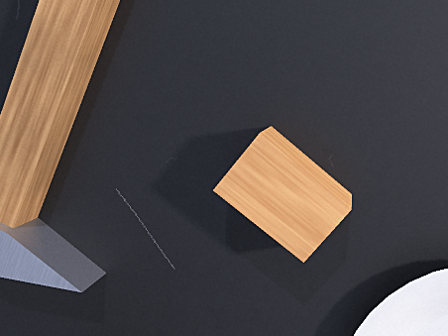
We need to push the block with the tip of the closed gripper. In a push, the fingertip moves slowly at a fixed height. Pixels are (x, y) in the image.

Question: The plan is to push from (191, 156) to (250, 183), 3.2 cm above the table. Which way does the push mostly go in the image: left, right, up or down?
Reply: right

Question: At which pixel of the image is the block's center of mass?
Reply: (287, 192)

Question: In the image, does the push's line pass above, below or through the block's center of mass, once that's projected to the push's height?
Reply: Through it

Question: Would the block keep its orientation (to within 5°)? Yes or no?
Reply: Yes
